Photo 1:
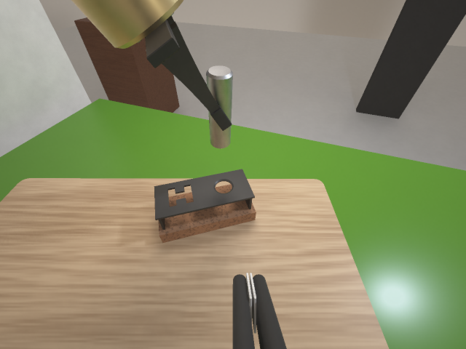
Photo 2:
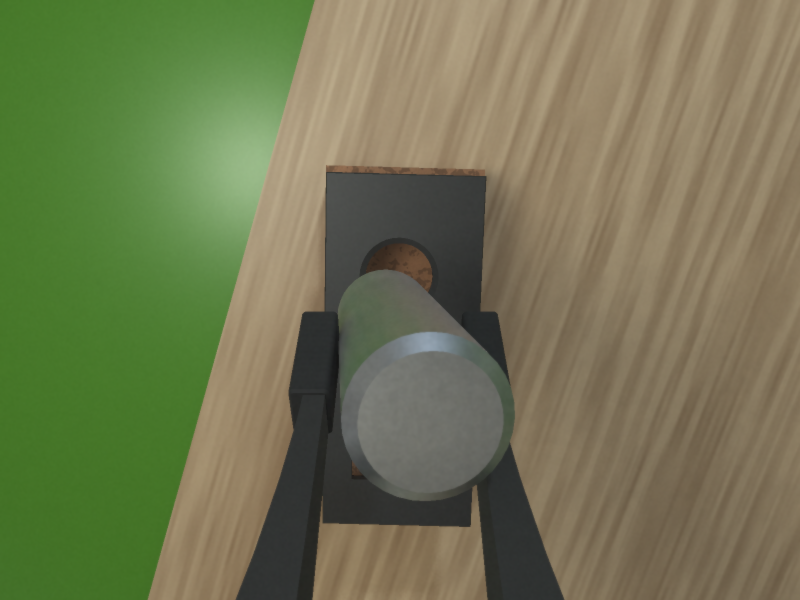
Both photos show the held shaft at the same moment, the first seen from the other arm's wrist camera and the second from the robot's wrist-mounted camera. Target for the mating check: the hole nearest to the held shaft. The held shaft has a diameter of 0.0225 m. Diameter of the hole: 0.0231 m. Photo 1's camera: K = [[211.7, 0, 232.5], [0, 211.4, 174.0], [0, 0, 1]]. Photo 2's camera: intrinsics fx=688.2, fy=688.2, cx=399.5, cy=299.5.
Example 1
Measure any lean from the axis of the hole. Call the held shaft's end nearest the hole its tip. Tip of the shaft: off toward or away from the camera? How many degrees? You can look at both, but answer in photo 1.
Away, 5°
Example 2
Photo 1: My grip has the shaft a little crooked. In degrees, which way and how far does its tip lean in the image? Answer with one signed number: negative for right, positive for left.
2°
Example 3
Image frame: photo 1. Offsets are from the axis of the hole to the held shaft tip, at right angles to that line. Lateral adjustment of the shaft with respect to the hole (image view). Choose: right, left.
Right
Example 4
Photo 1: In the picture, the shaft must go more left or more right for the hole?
More right
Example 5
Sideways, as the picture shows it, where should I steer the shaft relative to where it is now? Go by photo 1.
Further right
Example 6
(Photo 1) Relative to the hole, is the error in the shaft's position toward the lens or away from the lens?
Away from the lens
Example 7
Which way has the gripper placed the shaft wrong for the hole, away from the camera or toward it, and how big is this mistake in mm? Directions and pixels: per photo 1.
Away from the camera, 3.2 mm.
